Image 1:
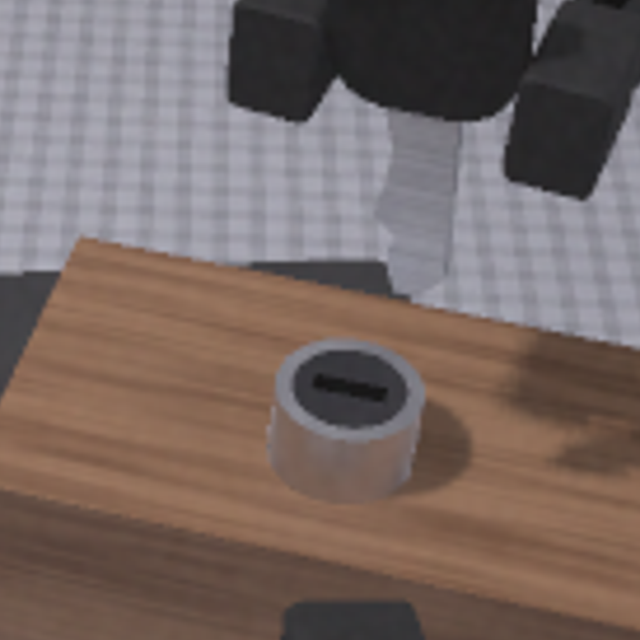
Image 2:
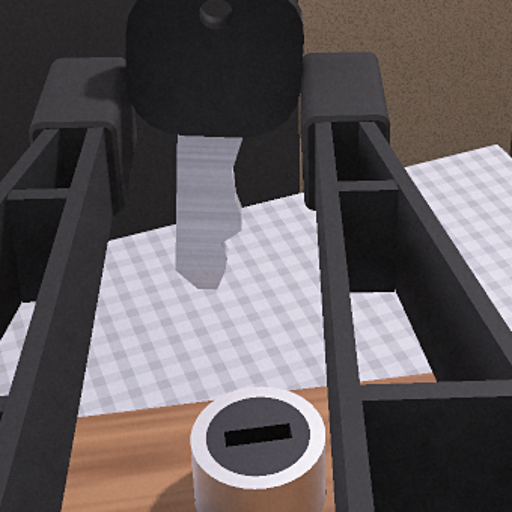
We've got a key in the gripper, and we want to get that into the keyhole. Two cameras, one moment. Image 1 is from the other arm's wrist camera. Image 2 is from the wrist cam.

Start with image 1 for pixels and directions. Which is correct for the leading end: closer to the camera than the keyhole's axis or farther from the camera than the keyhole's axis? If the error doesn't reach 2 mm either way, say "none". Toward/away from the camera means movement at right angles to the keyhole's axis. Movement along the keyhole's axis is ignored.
closer

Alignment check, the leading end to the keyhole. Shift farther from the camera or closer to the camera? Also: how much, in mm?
farther, 6.8 mm

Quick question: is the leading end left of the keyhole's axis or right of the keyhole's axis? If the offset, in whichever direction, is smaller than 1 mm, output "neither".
right

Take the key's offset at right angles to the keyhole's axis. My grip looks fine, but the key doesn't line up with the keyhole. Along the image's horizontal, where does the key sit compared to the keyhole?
To the right of it.

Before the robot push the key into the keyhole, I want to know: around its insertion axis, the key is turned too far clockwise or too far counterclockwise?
Too far clockwise

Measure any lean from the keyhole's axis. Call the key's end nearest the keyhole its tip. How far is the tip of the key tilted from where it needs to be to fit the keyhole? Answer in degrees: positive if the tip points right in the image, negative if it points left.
+4°

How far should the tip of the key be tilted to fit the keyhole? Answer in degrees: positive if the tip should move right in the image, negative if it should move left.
-4°
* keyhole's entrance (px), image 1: (349, 388)
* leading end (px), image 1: (407, 288)
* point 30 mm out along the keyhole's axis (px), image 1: (379, 194)
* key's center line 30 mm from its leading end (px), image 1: (426, 58)
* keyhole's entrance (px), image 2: (258, 435)
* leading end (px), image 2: (207, 284)
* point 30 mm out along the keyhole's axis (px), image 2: (252, 264)
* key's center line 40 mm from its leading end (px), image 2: (216, 17)
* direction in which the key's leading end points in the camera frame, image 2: [-0.07, 0.89, 0.46]
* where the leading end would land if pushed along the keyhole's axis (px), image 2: (215, 407)
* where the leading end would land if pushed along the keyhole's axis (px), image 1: (382, 430)
